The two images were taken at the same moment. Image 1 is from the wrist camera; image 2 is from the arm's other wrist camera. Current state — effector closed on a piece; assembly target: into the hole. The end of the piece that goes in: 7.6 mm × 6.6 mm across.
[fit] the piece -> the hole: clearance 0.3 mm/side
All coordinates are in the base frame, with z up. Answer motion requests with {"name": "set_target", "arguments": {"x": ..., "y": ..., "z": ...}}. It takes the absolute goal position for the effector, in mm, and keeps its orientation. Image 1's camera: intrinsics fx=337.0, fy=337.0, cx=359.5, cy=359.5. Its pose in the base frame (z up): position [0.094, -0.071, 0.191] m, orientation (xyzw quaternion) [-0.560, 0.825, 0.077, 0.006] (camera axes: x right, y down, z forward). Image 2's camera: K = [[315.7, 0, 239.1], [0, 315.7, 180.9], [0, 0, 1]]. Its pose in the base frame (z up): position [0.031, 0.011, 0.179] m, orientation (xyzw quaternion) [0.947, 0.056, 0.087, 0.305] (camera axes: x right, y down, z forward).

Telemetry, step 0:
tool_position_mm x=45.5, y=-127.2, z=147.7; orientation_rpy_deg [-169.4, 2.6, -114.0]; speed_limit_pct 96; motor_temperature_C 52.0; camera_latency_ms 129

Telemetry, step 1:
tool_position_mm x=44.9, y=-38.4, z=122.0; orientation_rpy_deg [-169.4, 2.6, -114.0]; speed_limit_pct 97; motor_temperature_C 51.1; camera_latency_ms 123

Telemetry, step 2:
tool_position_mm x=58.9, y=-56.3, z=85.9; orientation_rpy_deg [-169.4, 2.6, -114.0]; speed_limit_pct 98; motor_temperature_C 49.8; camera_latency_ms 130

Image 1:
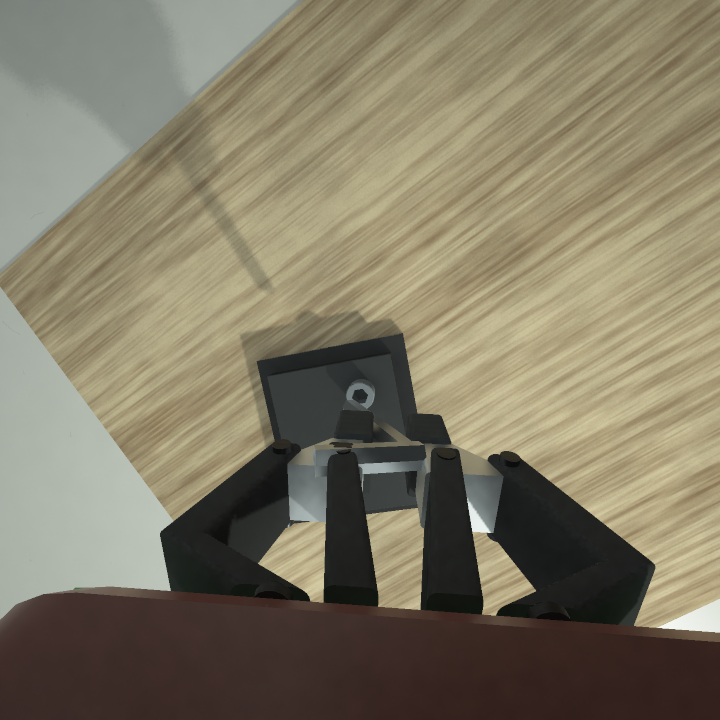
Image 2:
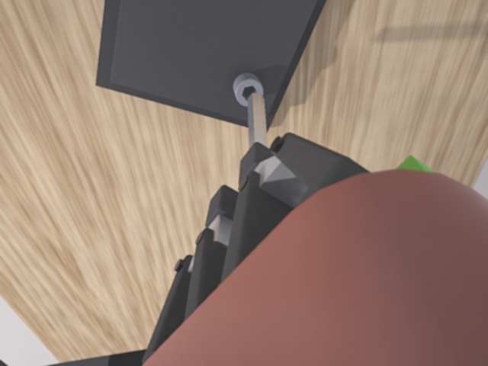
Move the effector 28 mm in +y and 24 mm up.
{"name": "set_target", "arguments": {"x": 58.9, "y": -28.3, "z": 109.9}}

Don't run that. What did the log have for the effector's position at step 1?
x=44.9, y=-38.4, z=122.0
